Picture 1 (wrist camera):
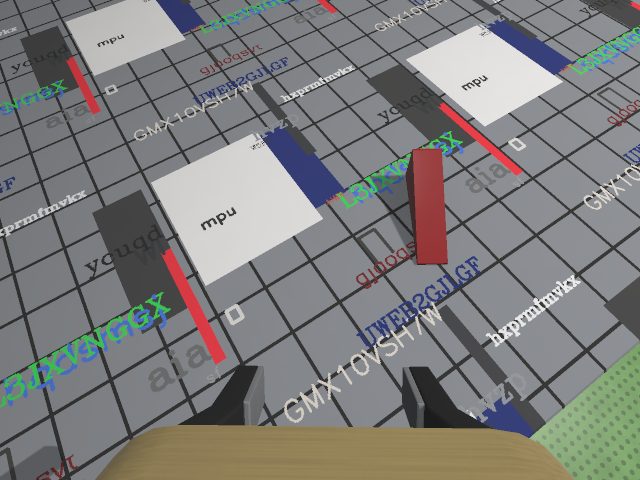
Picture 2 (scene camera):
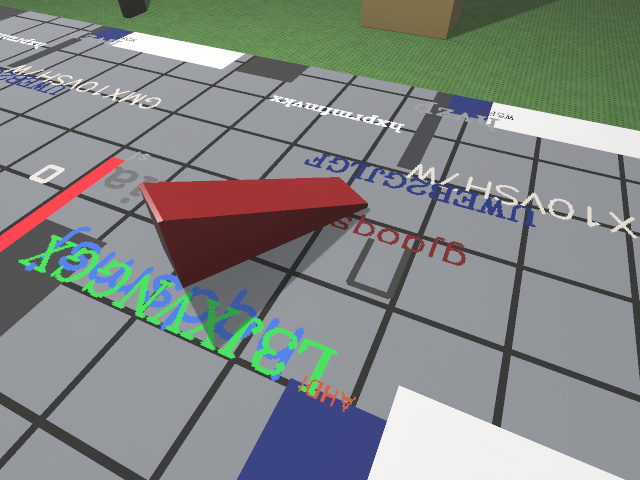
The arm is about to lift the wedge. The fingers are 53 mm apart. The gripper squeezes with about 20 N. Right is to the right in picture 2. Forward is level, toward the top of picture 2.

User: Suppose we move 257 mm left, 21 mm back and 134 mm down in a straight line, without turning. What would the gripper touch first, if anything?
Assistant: The wedge
